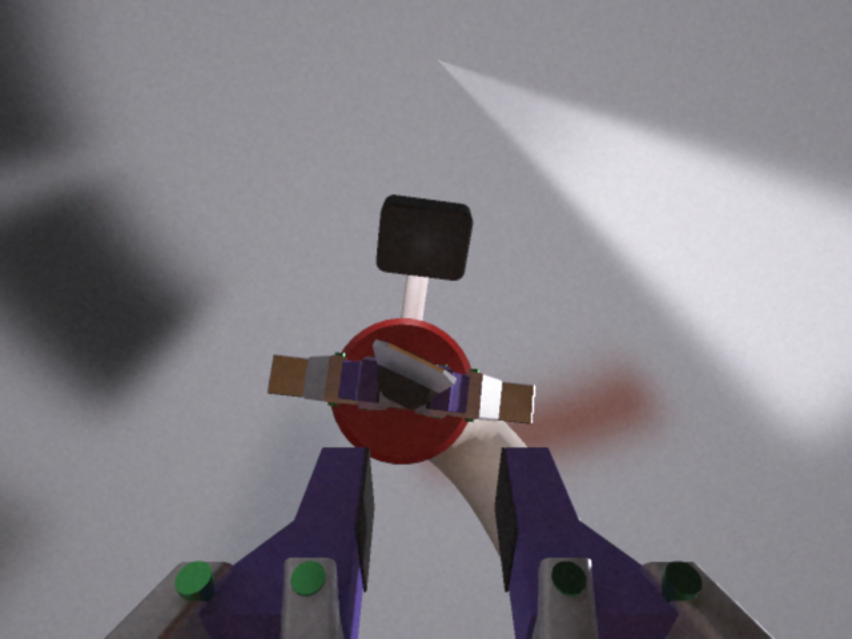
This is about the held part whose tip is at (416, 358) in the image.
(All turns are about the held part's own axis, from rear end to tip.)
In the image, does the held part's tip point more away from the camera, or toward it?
toward
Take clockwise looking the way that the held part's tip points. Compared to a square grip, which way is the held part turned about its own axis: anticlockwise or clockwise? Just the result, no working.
anticlockwise
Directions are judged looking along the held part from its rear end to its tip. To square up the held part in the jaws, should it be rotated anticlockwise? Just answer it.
no
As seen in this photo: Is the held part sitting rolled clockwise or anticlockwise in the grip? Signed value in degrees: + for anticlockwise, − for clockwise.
-19
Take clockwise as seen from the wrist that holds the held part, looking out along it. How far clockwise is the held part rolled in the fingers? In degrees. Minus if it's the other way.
-19
